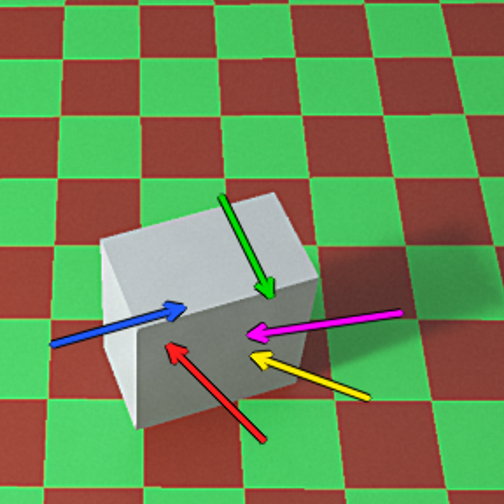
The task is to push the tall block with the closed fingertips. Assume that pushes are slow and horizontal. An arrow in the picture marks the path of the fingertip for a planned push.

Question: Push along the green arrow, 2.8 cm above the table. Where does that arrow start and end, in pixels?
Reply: From [221, 197] to [270, 295]

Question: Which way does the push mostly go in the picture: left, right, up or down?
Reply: down

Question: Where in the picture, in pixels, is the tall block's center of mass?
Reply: [203, 314]

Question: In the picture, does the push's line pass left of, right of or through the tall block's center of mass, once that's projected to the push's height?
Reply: Right of it

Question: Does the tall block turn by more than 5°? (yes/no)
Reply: yes
